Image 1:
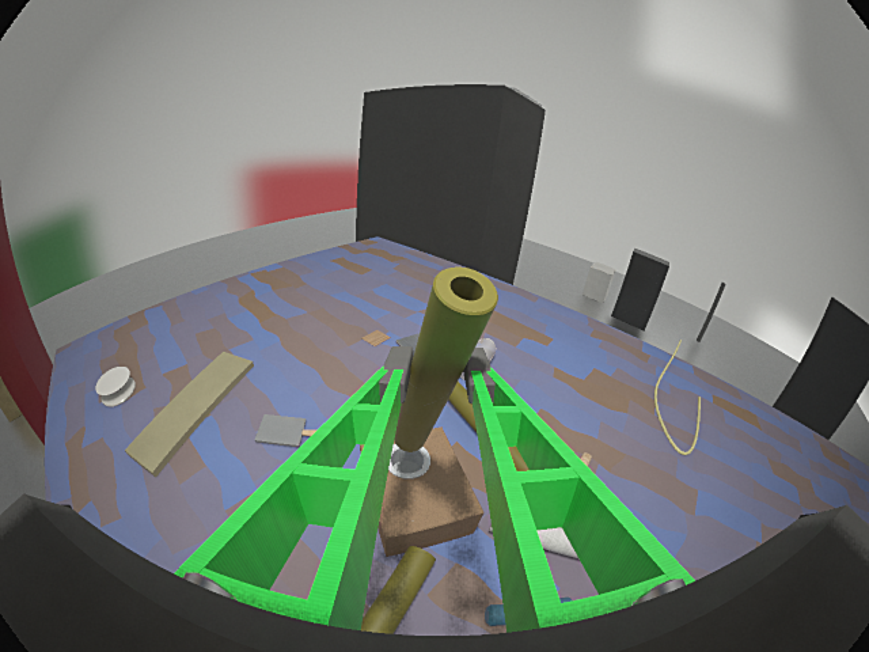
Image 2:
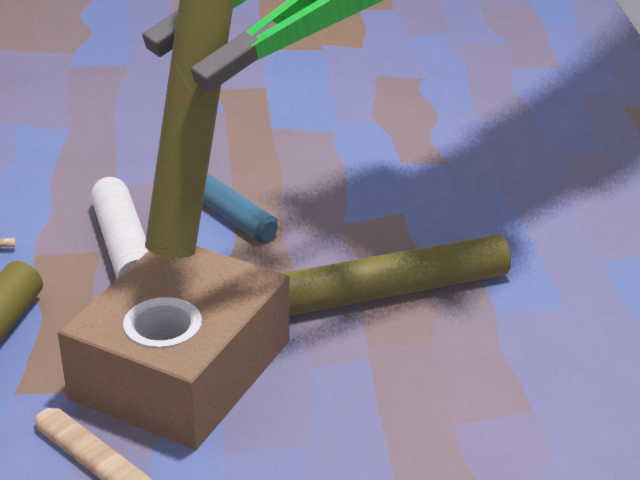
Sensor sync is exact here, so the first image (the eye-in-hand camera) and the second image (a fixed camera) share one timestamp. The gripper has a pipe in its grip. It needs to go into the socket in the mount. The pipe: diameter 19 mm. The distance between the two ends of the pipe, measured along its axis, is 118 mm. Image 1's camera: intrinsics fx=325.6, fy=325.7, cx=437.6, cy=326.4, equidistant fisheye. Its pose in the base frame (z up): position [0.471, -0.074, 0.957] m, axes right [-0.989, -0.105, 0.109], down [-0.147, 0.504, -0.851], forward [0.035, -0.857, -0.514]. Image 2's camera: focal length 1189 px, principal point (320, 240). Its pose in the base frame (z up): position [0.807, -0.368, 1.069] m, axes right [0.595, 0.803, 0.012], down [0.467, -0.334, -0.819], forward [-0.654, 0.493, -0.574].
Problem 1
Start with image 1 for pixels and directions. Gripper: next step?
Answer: Swing the pipe's rear end 6° to the left and 19° further from the camera, pivoting on its lower end. Shift the pipe 6.1 mm further from the camera. Then push it straight in.
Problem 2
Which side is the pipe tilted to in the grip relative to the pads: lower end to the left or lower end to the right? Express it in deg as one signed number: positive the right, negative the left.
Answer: -11
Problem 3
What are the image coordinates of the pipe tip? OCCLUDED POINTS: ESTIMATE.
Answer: (409, 436)
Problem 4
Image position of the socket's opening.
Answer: (407, 459)
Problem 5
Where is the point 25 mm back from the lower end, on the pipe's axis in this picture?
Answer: (416, 420)
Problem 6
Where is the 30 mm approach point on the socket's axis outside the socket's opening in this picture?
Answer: (409, 430)
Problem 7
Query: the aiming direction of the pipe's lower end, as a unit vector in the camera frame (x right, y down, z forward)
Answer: [-0.21, 0.63, 0.75]
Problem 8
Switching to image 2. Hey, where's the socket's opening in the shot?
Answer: (162, 321)
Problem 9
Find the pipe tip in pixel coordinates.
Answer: (170, 248)
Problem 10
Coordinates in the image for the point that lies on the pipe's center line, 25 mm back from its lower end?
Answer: (179, 185)
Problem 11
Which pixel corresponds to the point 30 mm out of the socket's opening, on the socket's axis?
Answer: (157, 258)
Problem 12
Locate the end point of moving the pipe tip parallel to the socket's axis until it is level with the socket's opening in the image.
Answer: (174, 314)
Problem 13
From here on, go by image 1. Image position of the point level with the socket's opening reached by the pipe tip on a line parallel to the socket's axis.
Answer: (407, 466)
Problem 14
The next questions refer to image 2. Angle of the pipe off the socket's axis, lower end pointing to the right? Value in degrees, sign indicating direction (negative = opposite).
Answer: -12
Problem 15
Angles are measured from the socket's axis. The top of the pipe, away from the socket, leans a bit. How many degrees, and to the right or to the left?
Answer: 12° to the right
